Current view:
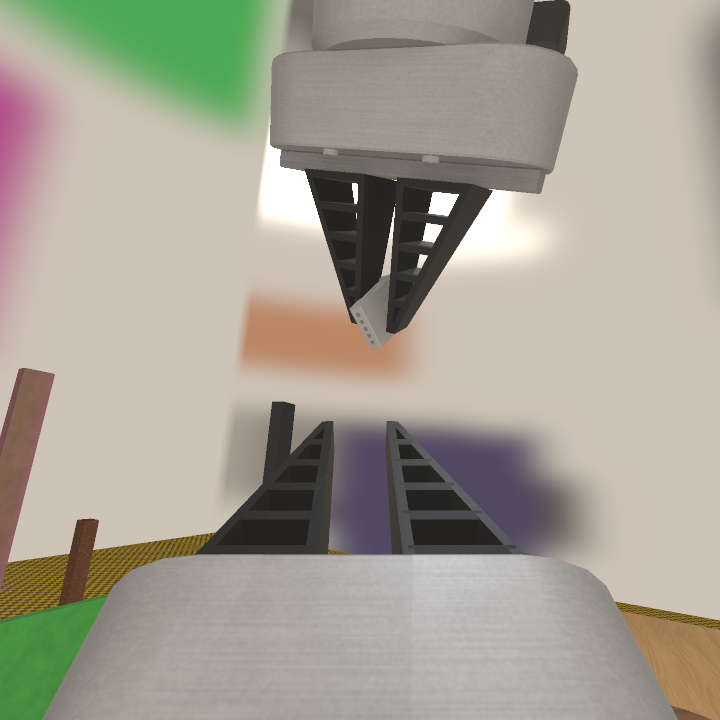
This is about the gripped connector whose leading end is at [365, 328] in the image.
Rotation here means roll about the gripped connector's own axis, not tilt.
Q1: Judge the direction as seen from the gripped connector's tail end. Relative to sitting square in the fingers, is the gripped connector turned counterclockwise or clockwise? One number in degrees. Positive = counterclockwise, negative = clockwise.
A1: -27
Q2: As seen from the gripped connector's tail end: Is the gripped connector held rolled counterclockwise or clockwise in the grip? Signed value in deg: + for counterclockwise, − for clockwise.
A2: -27
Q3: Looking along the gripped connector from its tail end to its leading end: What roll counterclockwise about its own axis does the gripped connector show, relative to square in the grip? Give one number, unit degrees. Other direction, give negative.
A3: -27
